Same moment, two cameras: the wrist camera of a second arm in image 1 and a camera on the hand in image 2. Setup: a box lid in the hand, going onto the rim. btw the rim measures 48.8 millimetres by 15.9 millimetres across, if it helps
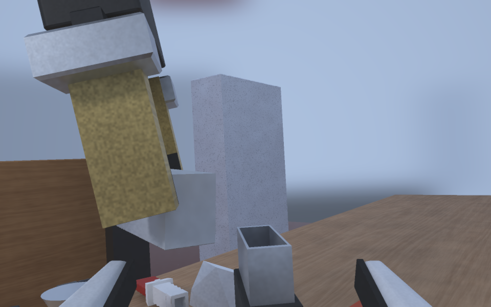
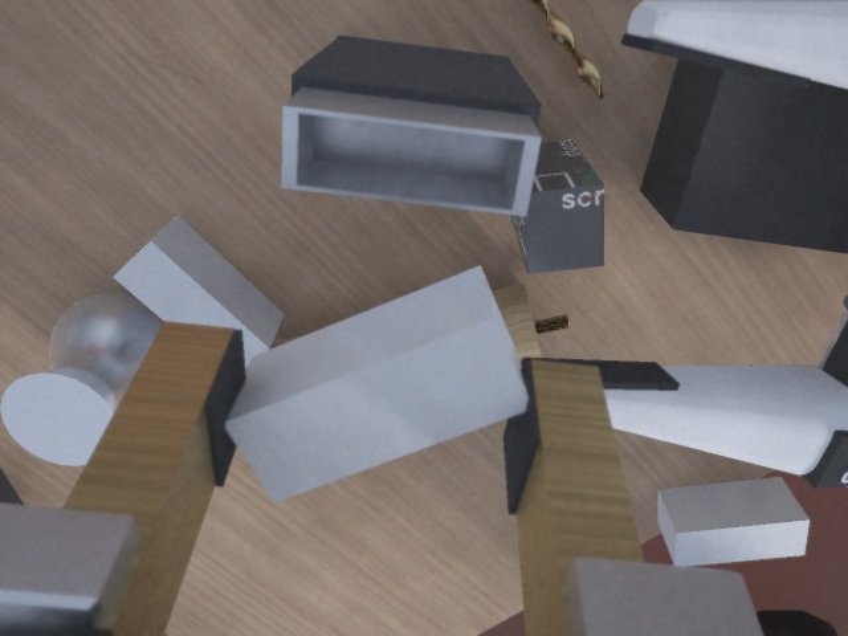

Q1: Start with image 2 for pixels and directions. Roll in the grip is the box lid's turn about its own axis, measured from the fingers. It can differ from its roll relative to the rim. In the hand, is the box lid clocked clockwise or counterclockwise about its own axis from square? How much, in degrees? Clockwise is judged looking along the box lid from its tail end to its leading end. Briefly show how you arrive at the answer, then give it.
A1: Across its leading end, its midline runs from (274,391) to (497,305)
Square in the fingers, that would run from (260,338) to (503,360)
So it's rolled about 30° counterclockwise
So: counterclockwise, 30 deg
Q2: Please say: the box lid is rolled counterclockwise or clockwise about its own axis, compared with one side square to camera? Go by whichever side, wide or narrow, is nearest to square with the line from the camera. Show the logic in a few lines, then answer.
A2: Across its leading end, its midline runs from (274,391) to (497,305)
Square to the camera, that would run from (260,339) to (503,359)
So it's rolled about 29° counterclockwise
So: counterclockwise
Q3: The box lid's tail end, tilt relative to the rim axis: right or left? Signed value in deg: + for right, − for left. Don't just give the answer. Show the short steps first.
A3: Leading end at (383,349)
20 mm back along its center line: (379,399)
If it were straight, that would be at (375,404)
The difference has a component of 2.8 px right
At about 5.29 px/mm, that's 2.8 / 5.29 = 0.5 mm
Its tail end leans asin(0.5 / 20) = 1° that way, so its leading end points left
So: +1
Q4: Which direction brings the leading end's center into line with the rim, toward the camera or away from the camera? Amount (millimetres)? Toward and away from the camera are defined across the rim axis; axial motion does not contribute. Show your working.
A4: Image 2: leading end at (383,349), rim at (409,163)
Image 1: leading end at (161,234), rim at (260,235)
Let g be the gap along the axis, d the offset away from image 2's camera, and s the offset to the right in image 2
s ≈ 0.2 mm
In image 2 it looks 39.9 mm out along the axis: 0.27 g + 0.96 d = 39.9
In image 1 it looks 2.4 mm out along the axis: 0.98 g - 0.02 d - 0.18 s = 2.4
Solving: g = 3.3 mm, d = 40.6 mm
So: toward, 40.6 mm
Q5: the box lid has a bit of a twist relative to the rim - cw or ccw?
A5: ccw
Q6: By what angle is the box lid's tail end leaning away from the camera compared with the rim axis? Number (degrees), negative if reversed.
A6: -3
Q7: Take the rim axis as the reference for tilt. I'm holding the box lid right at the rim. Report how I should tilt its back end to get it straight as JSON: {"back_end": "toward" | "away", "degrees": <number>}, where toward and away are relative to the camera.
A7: {"back_end": "away", "degrees": 3}
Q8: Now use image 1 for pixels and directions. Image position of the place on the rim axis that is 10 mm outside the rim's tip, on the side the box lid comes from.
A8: (258,210)
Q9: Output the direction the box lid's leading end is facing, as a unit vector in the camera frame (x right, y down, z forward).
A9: [-0.01, 1.00, 0.00]
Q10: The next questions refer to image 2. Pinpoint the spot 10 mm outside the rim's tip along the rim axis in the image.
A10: (406,178)
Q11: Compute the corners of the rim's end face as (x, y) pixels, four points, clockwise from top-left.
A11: (282,105), (541,137), (526,216), (281,188)
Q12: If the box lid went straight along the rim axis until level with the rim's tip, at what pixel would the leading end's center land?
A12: (384,342)
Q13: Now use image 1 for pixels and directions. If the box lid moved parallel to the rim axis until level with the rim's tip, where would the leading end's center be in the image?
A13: (161,241)
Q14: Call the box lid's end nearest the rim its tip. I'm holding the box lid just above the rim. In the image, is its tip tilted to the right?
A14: No
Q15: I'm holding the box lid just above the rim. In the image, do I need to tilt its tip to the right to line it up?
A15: Yes
